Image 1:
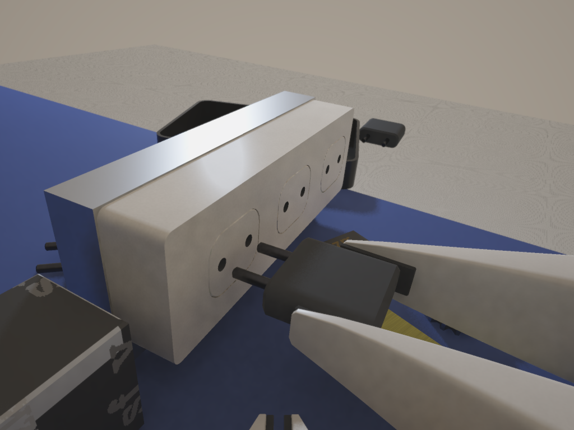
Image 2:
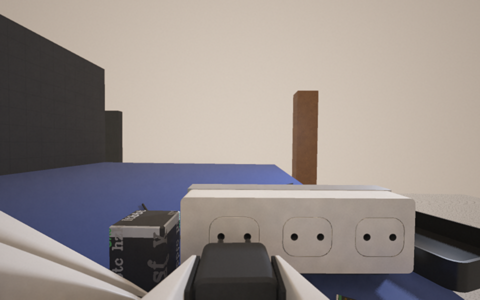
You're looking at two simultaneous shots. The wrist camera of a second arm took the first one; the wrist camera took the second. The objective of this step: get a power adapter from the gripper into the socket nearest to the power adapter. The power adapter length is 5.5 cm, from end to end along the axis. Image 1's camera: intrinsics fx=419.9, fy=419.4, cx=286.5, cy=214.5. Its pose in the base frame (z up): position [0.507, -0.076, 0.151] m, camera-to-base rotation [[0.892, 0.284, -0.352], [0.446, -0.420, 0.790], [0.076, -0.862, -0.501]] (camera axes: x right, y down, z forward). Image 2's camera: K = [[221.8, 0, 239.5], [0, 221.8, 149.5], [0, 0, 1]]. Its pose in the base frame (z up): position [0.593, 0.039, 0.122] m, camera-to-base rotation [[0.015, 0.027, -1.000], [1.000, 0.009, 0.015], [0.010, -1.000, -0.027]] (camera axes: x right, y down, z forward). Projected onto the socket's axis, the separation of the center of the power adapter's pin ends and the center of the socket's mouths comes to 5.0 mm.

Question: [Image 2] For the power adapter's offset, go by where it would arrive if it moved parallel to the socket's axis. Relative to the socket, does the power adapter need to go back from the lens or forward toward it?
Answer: Forward toward the lens, 1.3 mm.

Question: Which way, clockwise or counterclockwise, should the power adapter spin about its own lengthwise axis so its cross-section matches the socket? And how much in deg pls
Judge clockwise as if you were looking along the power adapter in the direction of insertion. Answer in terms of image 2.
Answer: 0°
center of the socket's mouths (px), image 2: x=234, y=236
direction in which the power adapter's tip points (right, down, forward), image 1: [-0.90, -0.27, 0.33]
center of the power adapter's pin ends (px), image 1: x=247, y=258
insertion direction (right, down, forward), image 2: [-0.01, -0.03, 1.00]
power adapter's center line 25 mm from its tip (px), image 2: x=234, y=260
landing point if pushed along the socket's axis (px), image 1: x=236, y=254
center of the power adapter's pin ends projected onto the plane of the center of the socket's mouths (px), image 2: x=234, y=238

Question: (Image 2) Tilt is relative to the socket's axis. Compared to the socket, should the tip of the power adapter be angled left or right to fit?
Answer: Right.

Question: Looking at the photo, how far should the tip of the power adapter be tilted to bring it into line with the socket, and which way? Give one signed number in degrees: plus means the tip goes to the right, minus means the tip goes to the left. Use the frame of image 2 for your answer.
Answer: 2°
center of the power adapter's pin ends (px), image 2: x=234, y=241
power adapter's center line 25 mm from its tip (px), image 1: x=306, y=279
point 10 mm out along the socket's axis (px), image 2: x=234, y=243

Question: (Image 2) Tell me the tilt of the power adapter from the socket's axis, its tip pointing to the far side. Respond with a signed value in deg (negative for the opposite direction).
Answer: 0
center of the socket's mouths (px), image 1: x=236, y=252
